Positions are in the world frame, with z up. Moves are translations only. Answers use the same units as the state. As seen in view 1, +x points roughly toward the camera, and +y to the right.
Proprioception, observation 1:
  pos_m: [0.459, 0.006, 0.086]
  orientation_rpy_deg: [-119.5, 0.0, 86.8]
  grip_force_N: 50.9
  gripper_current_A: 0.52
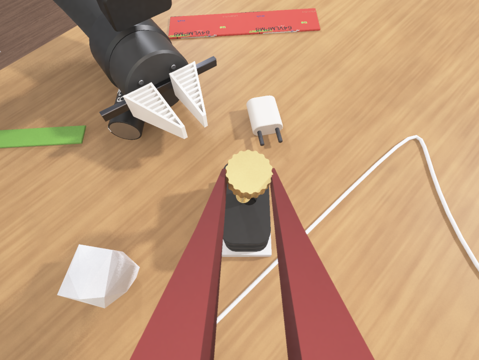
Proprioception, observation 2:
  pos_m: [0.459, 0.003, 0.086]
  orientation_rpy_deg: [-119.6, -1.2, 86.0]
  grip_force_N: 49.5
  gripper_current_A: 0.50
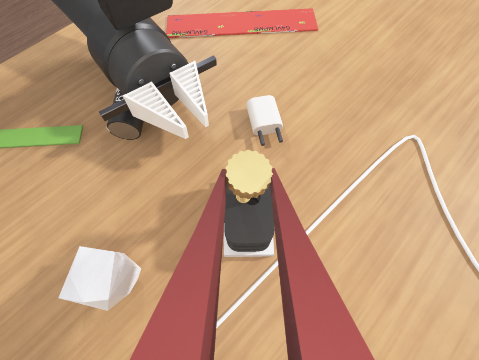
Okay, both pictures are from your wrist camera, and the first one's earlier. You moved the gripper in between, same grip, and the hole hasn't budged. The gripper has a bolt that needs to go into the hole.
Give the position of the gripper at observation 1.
[0.459, 0.006, 0.086]
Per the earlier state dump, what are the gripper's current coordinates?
[0.459, 0.003, 0.086]
